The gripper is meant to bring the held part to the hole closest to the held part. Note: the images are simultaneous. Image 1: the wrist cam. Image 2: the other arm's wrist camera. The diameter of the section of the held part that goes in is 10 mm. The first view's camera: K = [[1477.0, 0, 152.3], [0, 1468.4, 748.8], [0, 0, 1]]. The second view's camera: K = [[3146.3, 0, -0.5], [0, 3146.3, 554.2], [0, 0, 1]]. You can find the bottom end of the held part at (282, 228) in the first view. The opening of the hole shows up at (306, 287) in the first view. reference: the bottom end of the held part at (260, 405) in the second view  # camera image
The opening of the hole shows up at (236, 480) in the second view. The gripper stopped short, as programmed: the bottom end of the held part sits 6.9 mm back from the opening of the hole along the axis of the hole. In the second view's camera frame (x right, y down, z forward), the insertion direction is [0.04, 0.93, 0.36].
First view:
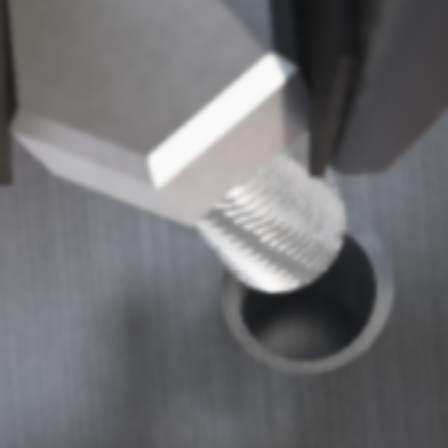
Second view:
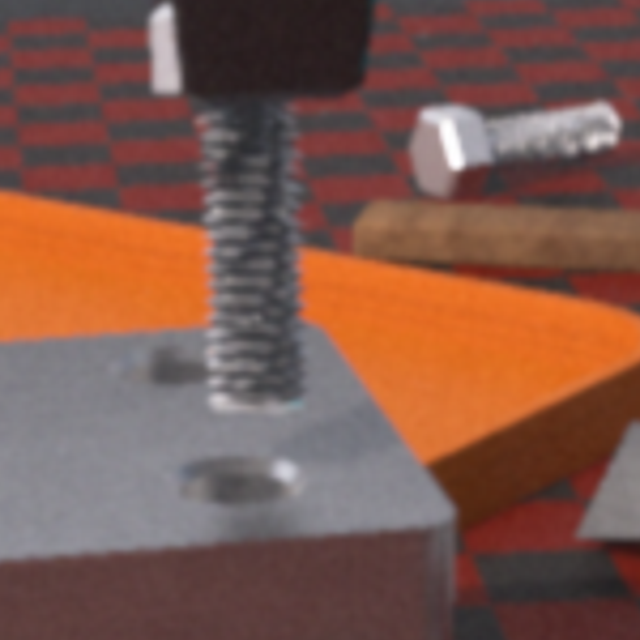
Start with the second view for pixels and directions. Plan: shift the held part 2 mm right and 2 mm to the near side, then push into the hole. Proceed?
Not yet. That move goes the wrong way. Swing the held part's top 10.6° to the near side, pivoting on its tip. Shift the held part 2 mm left and 2 mm to the near side. Then guide it straight in.

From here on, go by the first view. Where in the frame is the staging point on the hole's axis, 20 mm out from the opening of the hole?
(309, 205)

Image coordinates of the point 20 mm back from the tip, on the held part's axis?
(221, 135)

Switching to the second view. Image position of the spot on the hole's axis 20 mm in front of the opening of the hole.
(233, 282)

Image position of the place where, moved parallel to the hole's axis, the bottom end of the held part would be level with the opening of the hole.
(261, 472)

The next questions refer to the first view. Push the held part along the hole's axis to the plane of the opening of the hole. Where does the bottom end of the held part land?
(283, 255)

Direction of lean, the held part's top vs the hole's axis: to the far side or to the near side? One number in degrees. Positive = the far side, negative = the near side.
-0.7

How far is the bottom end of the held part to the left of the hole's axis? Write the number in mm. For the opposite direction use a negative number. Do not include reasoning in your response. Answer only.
2

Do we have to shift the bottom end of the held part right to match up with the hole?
Yes
